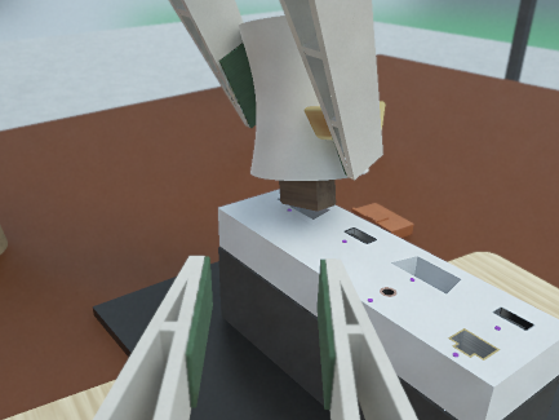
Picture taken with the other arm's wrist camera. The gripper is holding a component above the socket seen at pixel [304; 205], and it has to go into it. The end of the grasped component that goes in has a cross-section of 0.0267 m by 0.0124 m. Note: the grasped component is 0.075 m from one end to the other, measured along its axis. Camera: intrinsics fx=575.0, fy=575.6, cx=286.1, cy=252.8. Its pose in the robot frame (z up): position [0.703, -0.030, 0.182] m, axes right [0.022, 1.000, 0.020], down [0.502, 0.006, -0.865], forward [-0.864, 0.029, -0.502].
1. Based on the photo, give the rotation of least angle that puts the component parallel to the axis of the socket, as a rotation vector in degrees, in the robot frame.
[-5, 14, 0]
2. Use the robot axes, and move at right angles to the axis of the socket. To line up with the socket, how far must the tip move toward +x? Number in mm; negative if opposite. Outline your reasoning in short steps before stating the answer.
Move to the right ≈ -2.2 mm, along [0.07, 1.00, 0.00]
Move away from the viewer ≈ 14.3 mm, along [-1.00, 0.07, 0.00]
x: -2.2 × 0.07 + 14.3 × -1.0 = -14.5 mm
Answer: -14.5
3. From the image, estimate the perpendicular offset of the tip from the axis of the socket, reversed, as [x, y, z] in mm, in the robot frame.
[-14.5, -1.2, 0.0]
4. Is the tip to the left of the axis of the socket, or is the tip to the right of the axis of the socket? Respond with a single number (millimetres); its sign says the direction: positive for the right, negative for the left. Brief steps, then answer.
Tip at (309, 205), socket at (304, 205)
Gap along the axis ≈ 7.1 mm
Pushed straight in, it lands at (309, 219)
Its miss has a component of 4.8 px to the right
Scale that way ≈ 2.2 px/mm
Offset = 4.8 / 2.2 = 2.2 mm
Answer: 2.2
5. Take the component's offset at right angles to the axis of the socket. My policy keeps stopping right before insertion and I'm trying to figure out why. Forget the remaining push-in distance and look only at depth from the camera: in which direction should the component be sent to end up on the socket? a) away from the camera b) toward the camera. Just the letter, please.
a
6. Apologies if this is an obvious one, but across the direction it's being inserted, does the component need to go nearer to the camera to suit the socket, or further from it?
further
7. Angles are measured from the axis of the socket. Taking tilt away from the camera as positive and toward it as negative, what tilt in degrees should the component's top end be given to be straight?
-13°
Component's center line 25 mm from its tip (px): (306, 147)
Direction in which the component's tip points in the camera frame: [0.07, 0.96, 0.29]
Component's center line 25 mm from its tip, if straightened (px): (312, 150)
